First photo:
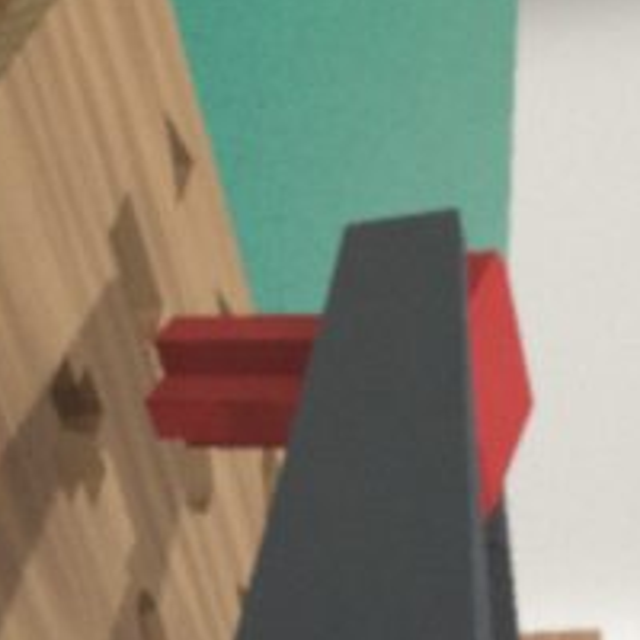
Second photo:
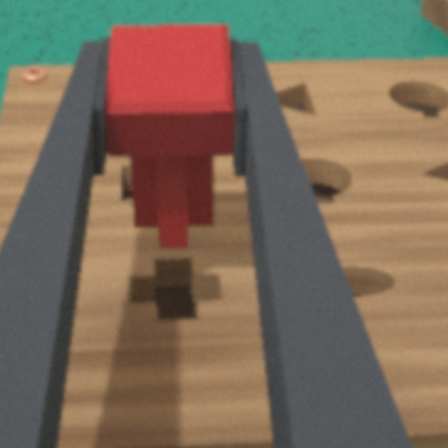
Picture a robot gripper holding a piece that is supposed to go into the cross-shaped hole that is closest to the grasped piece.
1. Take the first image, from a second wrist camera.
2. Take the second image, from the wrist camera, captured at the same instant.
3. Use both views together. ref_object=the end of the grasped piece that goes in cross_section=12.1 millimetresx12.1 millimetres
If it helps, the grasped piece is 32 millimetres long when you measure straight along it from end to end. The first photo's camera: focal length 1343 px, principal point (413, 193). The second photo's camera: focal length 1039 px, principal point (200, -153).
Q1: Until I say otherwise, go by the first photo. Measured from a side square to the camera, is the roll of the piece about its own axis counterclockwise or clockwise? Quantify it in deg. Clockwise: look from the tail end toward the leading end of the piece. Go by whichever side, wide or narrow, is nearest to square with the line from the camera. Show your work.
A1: Across its leading end, its midline runs from (162, 328) to (196, 434)
Square to the camera, that would run from (181, 318) to (178, 447)
So it's rolled about 34° counterclockwise
Final answer: 34° counterclockwise

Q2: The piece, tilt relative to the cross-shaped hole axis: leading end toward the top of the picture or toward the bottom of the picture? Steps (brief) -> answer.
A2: Leading end at (179, 382)
30 mm back along its center line: (478, 382)
If it were straight, that would be at (491, 338)
The difference has a component of 41.6 px toward the bottom of the picture
At about 11.17 px/mm, that's 41.6 / 11.17 = 3.7 mm
Its tail end leans asin(3.7 / 30) = 7° that way, so its leading end points toward the top of the picture
Final answer: Up

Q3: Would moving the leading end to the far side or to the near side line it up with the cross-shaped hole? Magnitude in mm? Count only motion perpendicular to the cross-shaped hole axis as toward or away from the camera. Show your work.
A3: The first photo: leading end at (179, 382), cross-shaped hole at (79, 432)
The second photo: leading end at (174, 215), cross-shaped hole at (175, 287)
Let g be the gap along the axis, d the offset away from the first photo's camera, and s the offset downward in the first photo
s ≈ -3.3 mm
In the first photo it looks 9.7 mm out along the axis: 0.94 g + 0.34 d = 9.7
In the second photo it looks -0.4 mm across the axis (right is positive): 0.51 d + 0.86 s = -0.4
Solving: g = 8.6 mm, d = 4.8 mm
Final answer: 4.8 mm to the near side

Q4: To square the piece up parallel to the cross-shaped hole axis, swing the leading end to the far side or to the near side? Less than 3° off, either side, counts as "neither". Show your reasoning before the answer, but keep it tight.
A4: If it were straight, the piece would be seen about 74° from end-on
It's seen about 59° from end-on
Its tail end leans 74 - 59 = 15° to the near side, so its leading end points to the far side
Final answer: Near side
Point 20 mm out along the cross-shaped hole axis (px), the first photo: (291, 402)
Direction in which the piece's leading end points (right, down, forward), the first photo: [-0.93, 0.05, 0.36]
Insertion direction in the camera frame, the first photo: [-0.98, 0.15, 0.09]
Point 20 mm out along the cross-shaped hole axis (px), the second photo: (177, 170)
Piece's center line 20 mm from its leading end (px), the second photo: (171, 123)
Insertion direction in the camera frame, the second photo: [-0.02, 0.96, 0.26]
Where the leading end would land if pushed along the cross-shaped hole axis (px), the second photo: (173, 263)
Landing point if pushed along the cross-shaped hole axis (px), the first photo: (93, 394)

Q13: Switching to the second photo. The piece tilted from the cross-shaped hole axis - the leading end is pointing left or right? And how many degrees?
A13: 2° right

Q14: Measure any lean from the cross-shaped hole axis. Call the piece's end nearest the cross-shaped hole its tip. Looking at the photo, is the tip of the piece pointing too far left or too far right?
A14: It's pointing too far right.
